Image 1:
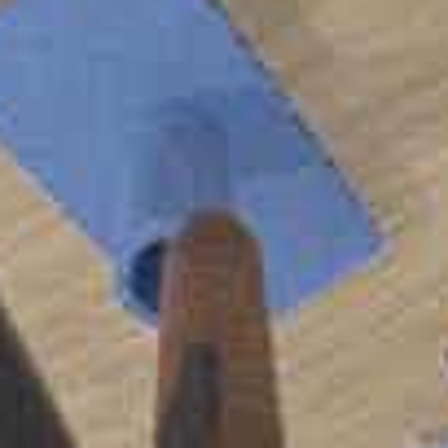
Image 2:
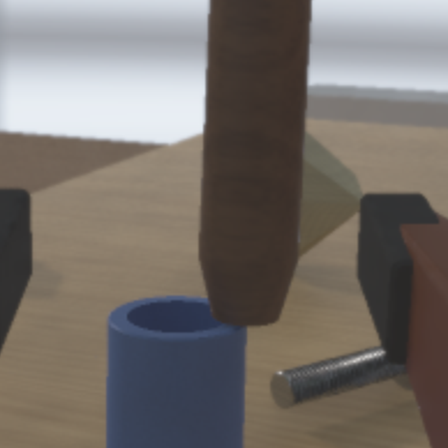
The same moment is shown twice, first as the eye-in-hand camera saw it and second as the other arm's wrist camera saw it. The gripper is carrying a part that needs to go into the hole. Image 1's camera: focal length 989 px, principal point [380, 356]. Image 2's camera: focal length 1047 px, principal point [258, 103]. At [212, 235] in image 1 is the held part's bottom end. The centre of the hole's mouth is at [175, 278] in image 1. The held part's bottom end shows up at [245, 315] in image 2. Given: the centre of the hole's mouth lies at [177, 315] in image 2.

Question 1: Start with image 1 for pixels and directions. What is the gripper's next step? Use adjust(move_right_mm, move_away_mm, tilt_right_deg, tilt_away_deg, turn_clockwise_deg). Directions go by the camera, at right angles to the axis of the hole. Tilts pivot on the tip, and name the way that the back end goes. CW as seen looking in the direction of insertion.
adjust(-6.9, 9.7, 0, 1, 0)
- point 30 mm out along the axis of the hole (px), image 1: [172, 362]
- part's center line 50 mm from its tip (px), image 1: [217, 376]
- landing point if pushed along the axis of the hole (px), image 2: [245, 317]
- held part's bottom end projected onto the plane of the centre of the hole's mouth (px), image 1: [212, 234]
